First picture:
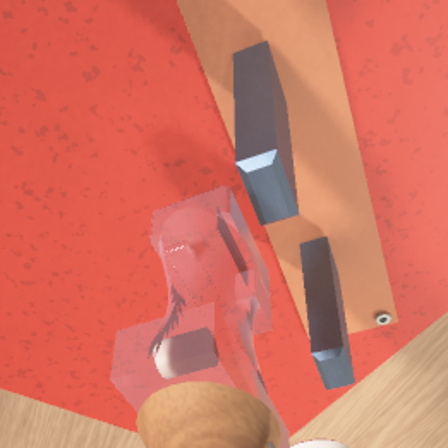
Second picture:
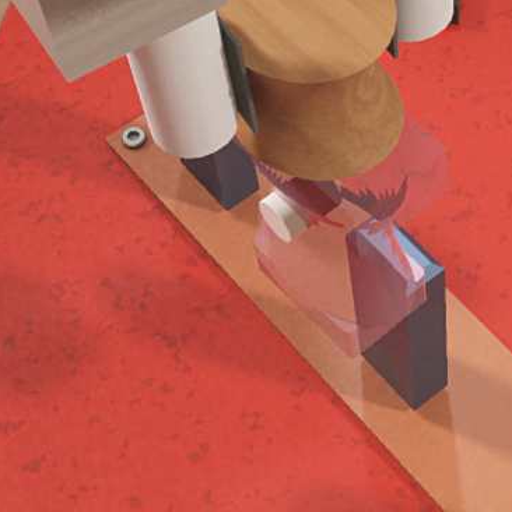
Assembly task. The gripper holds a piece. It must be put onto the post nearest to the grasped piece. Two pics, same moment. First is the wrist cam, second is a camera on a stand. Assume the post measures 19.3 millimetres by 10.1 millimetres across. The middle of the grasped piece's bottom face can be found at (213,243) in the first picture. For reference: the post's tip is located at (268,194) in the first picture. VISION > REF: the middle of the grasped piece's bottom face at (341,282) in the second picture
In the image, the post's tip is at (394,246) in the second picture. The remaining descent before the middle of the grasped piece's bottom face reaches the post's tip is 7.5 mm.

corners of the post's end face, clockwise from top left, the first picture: (246,172), (271,164), (289,216), (266,223)
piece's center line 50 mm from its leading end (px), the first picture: (210,408)
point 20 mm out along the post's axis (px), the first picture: (272,250)
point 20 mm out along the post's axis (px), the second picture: (390,191)
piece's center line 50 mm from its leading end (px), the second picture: (317,127)
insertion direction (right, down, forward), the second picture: [0.00, 0.56, 0.83]
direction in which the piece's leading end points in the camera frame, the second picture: [0.01, 0.57, 0.82]
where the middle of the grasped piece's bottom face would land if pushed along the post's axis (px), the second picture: (344,301)
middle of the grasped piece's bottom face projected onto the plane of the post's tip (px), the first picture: (213,224)
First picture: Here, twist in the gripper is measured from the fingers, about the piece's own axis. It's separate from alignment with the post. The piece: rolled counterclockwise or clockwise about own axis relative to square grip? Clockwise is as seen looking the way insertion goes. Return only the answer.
counterclockwise
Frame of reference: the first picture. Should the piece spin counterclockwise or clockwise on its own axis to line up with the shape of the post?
clockwise
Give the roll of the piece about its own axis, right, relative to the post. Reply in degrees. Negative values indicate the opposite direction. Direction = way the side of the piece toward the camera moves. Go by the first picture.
-2
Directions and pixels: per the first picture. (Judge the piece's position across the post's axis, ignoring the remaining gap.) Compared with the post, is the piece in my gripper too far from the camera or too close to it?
It's too far from the camera.
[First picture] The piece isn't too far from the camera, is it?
Yes, it is.
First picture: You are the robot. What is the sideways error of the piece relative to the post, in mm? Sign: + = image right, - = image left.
-13.7 mm
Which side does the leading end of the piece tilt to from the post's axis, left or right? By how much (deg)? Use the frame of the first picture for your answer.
0 degrees
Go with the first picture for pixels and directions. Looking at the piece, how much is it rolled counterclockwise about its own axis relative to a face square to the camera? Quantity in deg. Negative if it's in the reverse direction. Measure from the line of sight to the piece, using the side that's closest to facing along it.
24
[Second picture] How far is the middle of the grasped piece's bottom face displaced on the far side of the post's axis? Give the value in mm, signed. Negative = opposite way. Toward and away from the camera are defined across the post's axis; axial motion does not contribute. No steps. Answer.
-11.3
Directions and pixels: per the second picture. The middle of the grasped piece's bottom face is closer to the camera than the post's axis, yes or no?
yes
